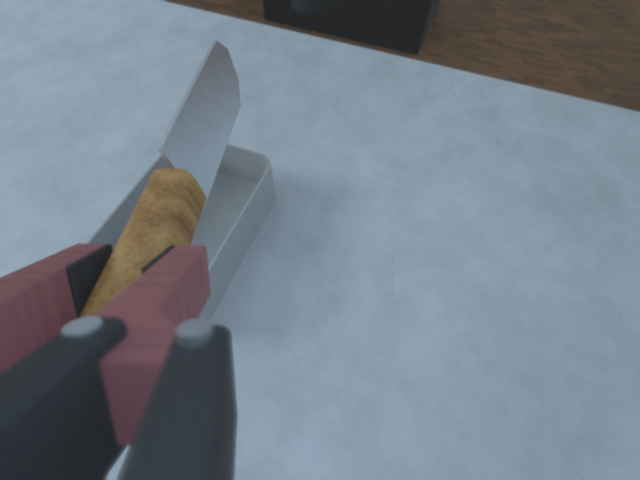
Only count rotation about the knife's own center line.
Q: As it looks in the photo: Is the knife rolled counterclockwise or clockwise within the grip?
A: Counterclockwise

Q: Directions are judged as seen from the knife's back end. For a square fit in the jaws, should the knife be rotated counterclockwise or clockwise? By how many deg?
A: 9° clockwise

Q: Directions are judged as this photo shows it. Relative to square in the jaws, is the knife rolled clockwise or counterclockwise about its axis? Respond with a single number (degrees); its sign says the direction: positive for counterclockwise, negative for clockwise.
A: 9

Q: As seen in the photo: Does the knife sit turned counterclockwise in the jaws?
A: Yes
